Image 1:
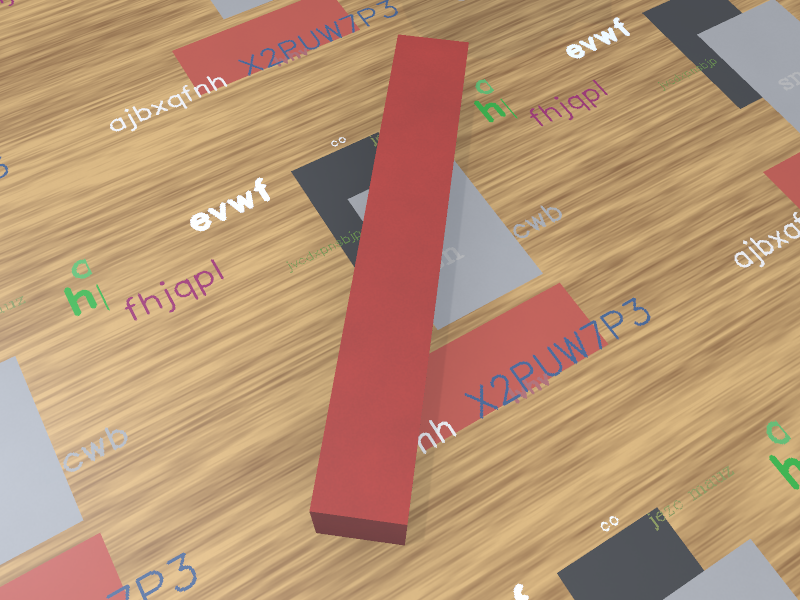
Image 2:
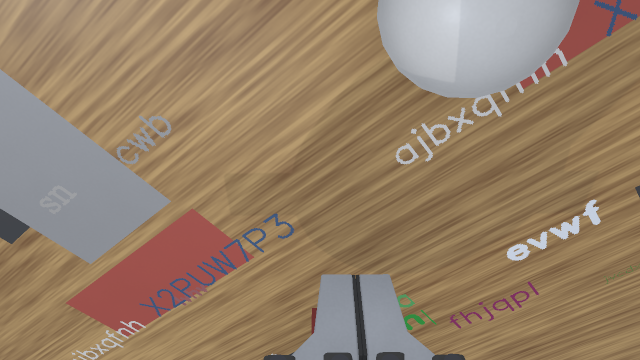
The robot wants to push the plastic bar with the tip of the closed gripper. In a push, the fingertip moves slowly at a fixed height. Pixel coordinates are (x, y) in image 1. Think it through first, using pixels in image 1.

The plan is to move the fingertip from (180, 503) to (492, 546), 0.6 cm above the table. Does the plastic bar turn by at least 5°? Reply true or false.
Center of mass: (401, 260)
Looking along the push, its line passes 9.8 cm right of the center of mass.
Pushing on the right turns it counterclockwise.
Answer: true
